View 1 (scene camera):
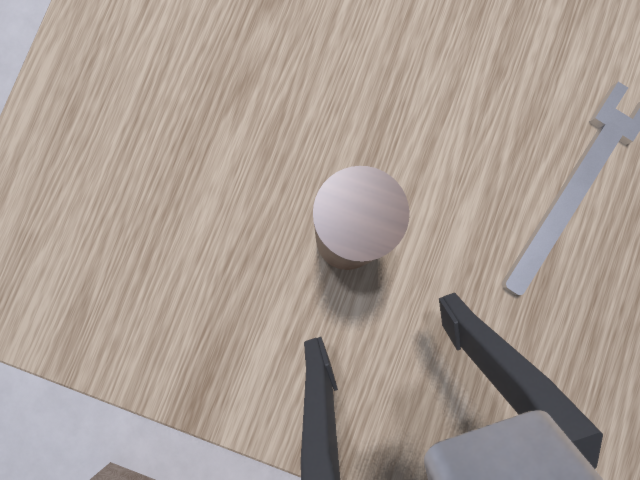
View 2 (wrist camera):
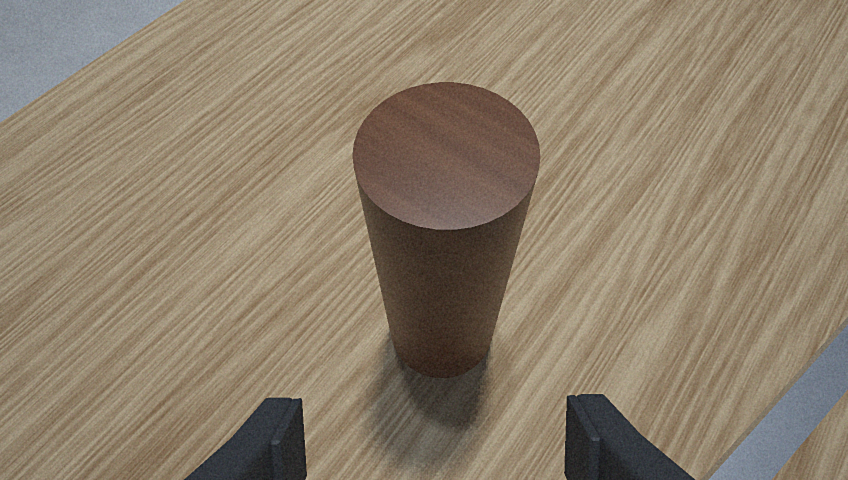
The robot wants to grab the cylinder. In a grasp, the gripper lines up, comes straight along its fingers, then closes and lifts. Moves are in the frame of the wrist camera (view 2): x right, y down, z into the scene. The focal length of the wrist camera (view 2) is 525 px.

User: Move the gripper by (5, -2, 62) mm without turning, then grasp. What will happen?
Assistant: It slips out as the fingers close.

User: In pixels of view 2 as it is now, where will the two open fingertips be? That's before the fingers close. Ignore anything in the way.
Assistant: (357, 367) and (532, 365)
